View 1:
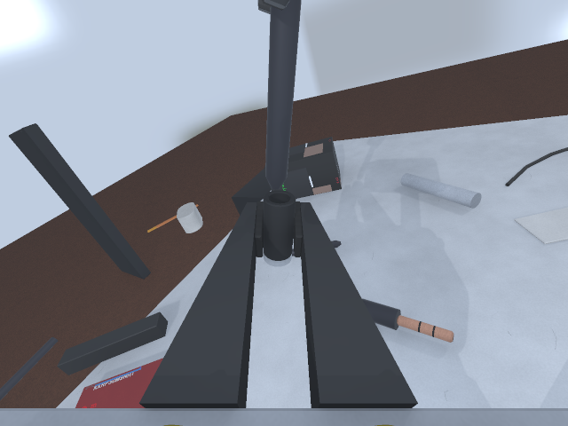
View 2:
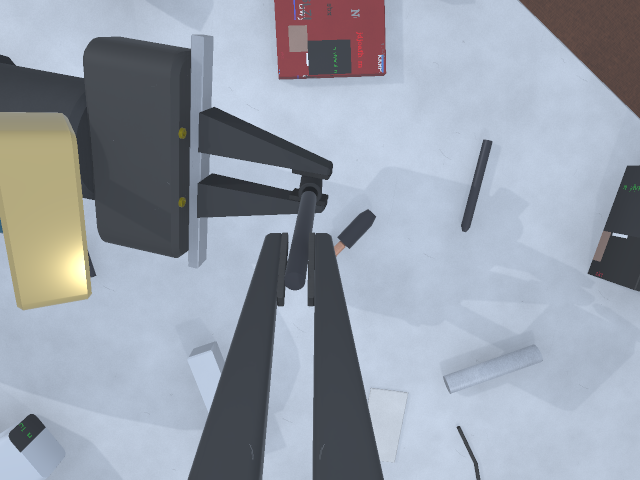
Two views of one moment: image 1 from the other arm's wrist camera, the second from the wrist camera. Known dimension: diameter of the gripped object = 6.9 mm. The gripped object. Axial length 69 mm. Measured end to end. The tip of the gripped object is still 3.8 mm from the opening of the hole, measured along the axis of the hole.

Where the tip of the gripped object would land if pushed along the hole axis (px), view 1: (275, 197)

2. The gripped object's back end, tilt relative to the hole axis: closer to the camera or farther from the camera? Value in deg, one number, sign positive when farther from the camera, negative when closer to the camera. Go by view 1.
-1
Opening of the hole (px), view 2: (310, 194)
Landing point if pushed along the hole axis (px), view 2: (309, 191)
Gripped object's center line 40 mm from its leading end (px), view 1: (283, 42)

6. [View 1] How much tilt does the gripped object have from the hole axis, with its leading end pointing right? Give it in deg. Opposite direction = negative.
-2

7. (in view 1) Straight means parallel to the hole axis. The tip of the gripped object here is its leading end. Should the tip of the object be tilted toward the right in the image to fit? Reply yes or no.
yes
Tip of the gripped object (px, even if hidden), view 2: (309, 194)
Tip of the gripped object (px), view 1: (275, 187)
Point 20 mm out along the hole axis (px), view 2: (308, 212)
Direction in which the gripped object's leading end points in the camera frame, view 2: [0.05, -0.49, 0.87]
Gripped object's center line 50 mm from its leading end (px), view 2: (299, 250)
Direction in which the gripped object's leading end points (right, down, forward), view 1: [-0.06, 0.83, 0.56]
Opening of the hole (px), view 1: (279, 197)
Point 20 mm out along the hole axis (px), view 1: (281, 137)

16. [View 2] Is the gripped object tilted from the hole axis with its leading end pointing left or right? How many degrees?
Right, 1°

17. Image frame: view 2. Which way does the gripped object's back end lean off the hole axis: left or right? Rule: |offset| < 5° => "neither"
neither

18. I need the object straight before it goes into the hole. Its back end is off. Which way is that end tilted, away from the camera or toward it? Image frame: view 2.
Away from the camera.

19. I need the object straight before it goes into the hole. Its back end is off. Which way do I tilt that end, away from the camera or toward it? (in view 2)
Toward the camera.
